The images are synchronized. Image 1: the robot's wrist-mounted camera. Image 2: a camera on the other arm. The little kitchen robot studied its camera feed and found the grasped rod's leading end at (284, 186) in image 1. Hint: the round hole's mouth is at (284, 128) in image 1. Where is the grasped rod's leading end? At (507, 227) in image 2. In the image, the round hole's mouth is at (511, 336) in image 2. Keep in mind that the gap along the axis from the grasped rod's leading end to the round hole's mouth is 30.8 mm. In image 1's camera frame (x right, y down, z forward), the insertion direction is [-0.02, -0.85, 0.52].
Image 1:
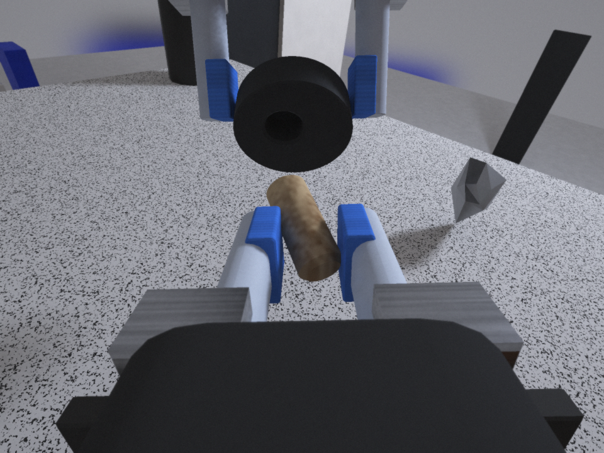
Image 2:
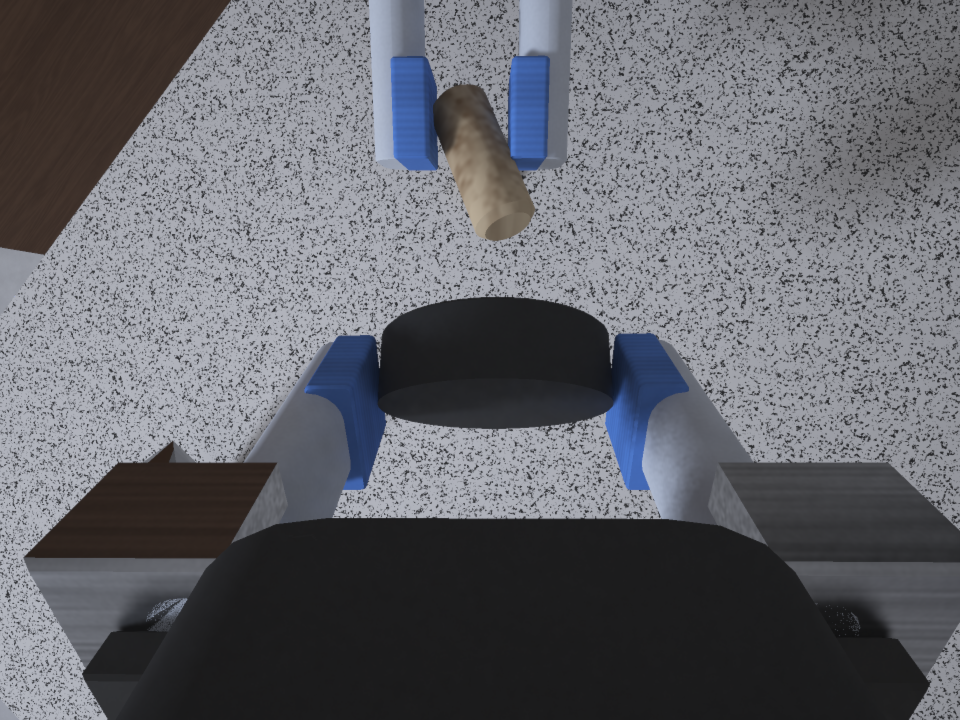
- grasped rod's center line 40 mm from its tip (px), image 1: (322, 270)
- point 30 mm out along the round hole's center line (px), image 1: (283, 181)
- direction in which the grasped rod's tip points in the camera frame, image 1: [-0.35, -0.77, 0.53]
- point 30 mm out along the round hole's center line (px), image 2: (509, 225)
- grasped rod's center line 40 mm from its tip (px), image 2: (457, 104)
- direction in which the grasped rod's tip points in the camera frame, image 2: [0.34, 0.91, -0.24]
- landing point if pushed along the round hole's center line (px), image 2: (509, 339)
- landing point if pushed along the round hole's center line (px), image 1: (285, 132)
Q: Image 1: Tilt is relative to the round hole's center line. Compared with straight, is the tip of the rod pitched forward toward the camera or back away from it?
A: The tip is pitched back away from the camera.
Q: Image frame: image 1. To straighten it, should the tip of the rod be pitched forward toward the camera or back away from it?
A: The tip should be pitched forward toward the camera.
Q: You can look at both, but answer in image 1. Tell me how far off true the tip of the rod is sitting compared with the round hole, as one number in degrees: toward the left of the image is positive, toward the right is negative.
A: 19°
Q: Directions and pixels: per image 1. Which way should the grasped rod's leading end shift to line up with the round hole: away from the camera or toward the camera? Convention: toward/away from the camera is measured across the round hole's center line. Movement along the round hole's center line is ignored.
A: toward
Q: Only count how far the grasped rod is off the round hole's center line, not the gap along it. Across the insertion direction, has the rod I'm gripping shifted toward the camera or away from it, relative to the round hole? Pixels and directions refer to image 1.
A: It has shifted away from the camera.
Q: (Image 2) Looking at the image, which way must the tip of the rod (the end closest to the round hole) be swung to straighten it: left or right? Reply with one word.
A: left
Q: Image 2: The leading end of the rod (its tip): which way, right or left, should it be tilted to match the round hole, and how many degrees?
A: Left, 20°
